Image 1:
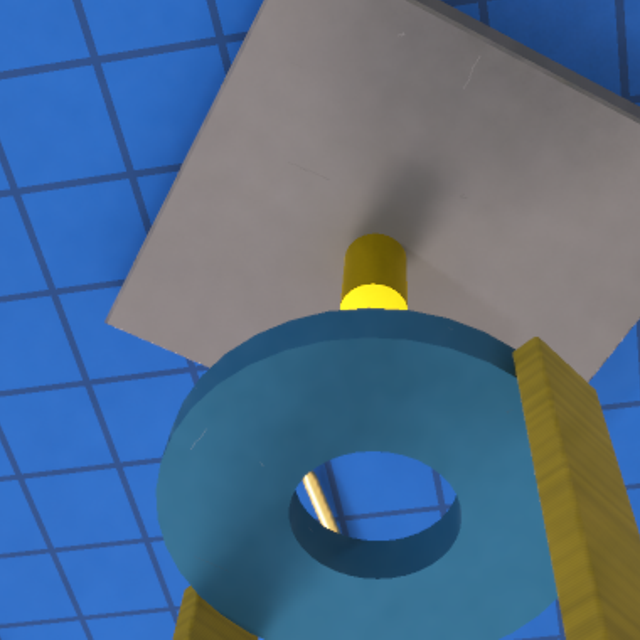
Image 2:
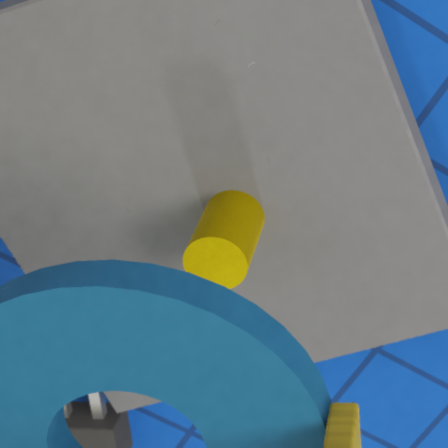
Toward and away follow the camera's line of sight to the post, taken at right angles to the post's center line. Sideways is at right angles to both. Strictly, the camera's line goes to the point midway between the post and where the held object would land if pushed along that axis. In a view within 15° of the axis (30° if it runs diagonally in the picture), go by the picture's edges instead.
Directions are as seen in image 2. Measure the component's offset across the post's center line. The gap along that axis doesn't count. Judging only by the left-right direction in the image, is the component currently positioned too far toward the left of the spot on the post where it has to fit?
Yes
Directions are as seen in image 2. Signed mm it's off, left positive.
1.3 mm
